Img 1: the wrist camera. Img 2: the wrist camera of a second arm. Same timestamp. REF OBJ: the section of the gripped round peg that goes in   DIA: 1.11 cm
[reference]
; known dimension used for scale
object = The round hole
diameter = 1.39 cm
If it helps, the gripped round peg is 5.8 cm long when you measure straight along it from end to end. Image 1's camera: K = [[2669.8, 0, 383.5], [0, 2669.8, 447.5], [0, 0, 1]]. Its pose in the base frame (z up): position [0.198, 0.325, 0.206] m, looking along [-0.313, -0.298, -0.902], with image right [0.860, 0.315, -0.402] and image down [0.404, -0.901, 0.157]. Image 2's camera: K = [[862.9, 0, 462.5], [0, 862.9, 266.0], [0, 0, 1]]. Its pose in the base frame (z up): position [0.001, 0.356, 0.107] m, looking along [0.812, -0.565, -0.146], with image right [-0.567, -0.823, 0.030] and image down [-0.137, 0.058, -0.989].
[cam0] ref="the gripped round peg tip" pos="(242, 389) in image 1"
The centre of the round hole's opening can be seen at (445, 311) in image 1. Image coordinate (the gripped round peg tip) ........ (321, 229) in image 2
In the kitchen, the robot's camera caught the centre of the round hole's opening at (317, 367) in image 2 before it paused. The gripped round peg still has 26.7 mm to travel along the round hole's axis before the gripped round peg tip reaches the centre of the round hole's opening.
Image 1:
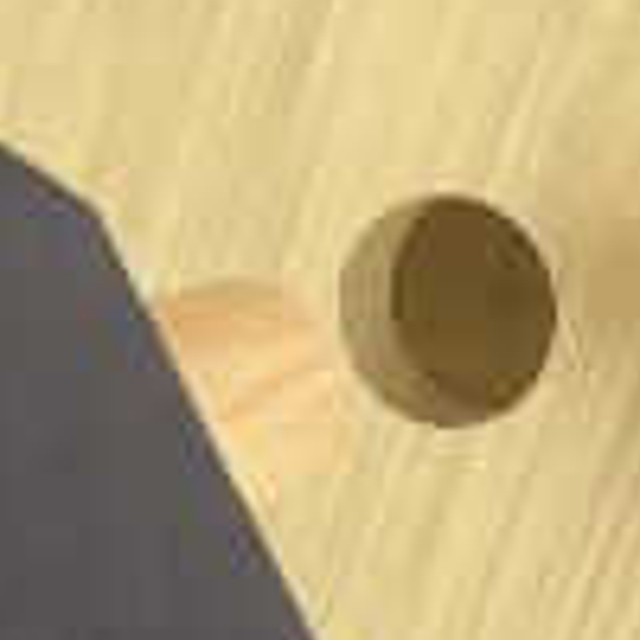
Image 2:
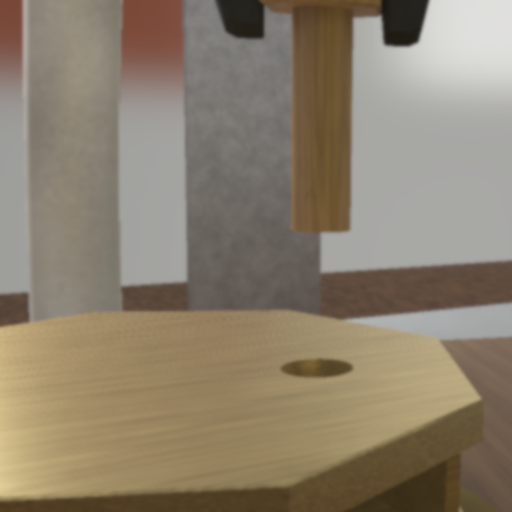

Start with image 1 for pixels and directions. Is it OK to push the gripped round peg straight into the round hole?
Yes. It's lined up and straight, so push it straight in.
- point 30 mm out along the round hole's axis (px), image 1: (209, 380)
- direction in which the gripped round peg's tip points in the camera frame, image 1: [0.41, -0.16, 0.90]
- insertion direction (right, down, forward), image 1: [0.40, -0.16, 0.90]
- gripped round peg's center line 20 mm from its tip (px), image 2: (321, 122)
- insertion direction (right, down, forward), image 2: [-0.03, 0.99, 0.15]
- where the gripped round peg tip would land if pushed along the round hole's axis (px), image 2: (320, 366)
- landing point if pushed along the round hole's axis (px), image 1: (447, 326)
